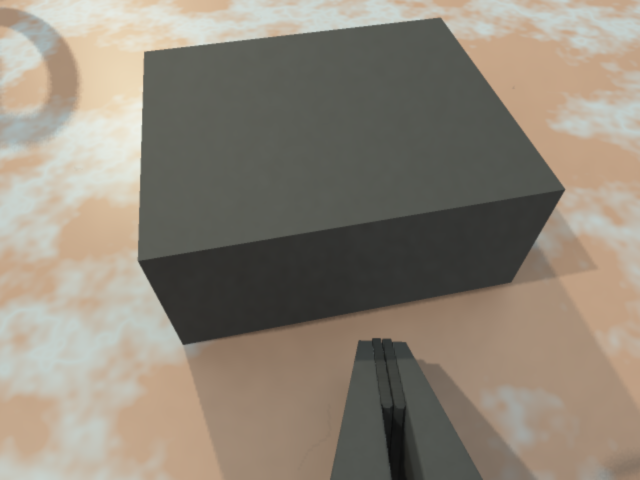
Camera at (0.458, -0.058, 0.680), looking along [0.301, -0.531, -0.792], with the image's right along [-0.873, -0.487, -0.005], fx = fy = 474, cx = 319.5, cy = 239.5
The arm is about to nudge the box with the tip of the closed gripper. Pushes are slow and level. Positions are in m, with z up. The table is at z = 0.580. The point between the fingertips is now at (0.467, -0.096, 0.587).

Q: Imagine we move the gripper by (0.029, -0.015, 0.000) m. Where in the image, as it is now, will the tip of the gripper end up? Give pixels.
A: (294, 261)

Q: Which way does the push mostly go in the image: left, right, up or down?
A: up

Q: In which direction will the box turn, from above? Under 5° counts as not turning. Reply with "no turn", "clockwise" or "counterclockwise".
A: clockwise

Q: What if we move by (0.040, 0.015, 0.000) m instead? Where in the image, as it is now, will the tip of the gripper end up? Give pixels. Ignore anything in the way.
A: (176, 345)
